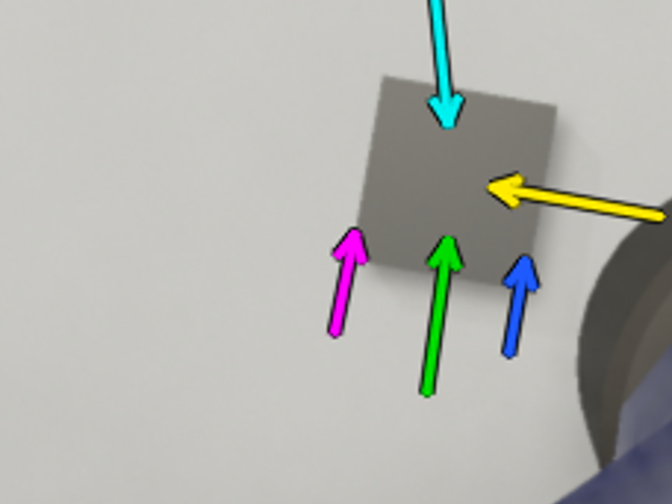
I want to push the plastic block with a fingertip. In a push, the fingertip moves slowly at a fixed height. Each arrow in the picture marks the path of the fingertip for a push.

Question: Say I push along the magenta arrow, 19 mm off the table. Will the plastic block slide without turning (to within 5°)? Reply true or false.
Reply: false
